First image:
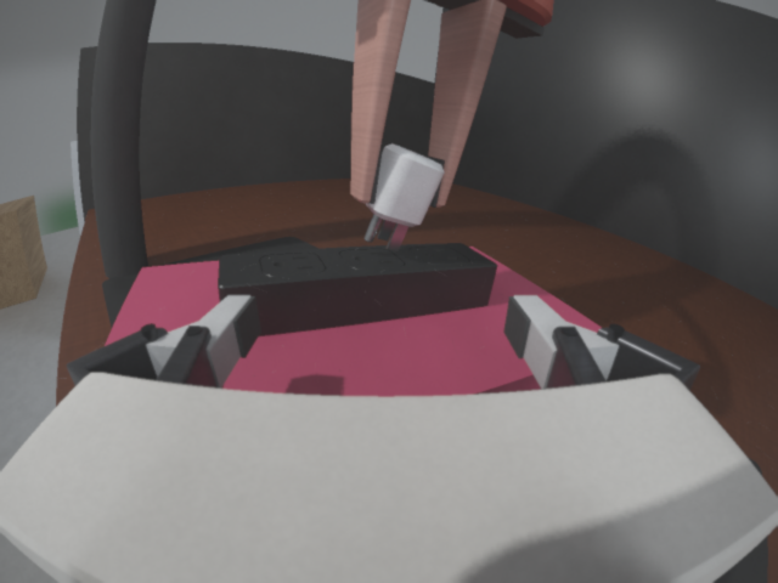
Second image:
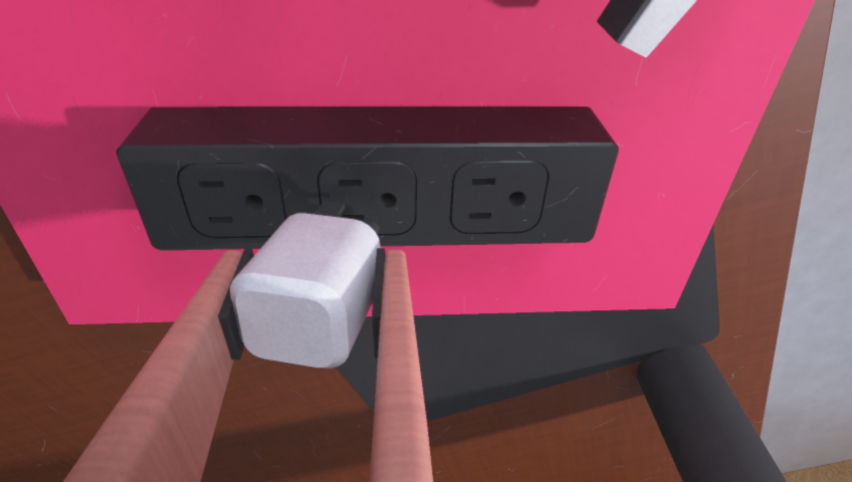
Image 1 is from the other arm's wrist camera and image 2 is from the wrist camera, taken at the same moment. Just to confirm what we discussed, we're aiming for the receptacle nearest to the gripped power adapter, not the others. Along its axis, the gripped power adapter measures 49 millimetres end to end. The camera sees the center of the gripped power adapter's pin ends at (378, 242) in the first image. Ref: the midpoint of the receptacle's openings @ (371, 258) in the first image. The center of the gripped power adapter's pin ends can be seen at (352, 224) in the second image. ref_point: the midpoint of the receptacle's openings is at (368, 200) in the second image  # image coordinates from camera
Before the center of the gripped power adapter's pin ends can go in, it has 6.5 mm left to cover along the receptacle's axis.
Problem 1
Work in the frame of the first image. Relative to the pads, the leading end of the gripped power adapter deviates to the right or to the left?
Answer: left

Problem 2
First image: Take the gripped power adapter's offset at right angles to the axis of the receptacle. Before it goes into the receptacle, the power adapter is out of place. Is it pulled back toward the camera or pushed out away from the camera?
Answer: Pushed out

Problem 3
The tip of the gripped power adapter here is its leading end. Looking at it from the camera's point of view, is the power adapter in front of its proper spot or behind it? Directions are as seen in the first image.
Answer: behind

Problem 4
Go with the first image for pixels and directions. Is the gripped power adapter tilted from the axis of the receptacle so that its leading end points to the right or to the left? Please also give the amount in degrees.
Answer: 16° left

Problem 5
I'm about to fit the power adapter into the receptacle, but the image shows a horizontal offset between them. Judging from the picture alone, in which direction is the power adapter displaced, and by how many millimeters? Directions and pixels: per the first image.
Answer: Right, 3 mm.

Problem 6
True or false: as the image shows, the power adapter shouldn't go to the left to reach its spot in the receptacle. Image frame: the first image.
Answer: False

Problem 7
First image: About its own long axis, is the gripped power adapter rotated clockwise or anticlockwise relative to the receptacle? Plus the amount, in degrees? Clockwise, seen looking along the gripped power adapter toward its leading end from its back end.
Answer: 1° anticlockwise
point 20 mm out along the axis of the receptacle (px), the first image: (375, 219)
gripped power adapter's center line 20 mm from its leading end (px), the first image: (393, 207)
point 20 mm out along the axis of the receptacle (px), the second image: (366, 241)
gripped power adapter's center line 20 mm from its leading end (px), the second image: (329, 260)
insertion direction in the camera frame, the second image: [-0.06, -0.62, 0.78]
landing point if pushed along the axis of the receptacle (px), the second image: (353, 212)
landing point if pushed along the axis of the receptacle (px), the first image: (377, 254)
